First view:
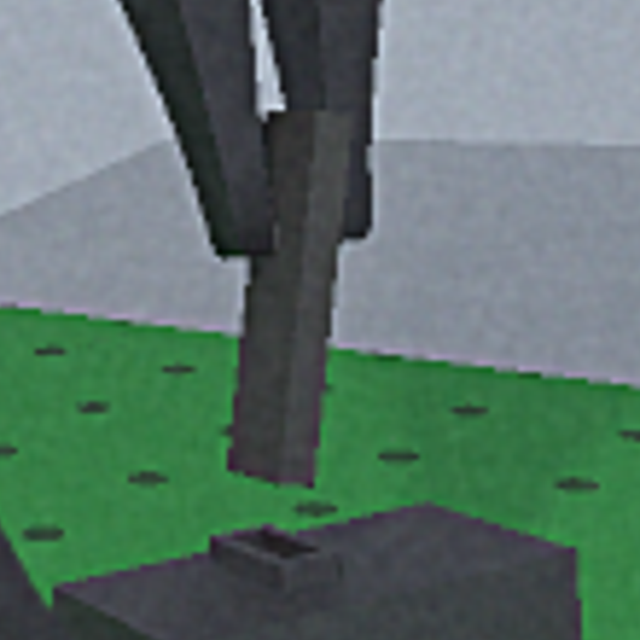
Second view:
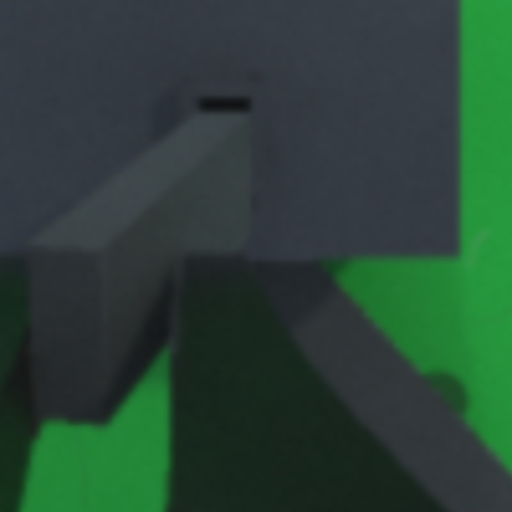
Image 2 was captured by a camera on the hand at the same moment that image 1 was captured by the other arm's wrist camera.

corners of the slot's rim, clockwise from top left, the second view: [198, 98], [250, 97], [252, 213], [200, 214]
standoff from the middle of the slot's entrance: 11 mm

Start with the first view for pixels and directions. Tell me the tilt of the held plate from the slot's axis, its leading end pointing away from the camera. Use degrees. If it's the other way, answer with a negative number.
-9

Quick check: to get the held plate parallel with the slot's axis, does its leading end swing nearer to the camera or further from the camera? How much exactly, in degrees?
further, 9°

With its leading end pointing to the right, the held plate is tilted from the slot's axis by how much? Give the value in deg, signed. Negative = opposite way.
-10

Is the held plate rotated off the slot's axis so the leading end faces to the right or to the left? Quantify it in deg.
left, 10°
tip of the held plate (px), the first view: [269, 479]
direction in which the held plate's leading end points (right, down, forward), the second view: [0.24, -0.15, 0.96]
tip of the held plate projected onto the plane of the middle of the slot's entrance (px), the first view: [273, 543]
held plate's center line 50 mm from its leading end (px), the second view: [103, 297]
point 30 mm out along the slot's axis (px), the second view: [225, 204]
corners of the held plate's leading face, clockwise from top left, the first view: [225, 471], [260, 473], [314, 488], [279, 485]
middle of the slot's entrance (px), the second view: [225, 156]
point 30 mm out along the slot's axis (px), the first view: [262, 362]
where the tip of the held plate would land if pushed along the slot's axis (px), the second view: [225, 157]
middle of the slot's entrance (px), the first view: [274, 543]
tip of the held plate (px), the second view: [225, 172]
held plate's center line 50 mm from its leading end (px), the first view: [301, 173]
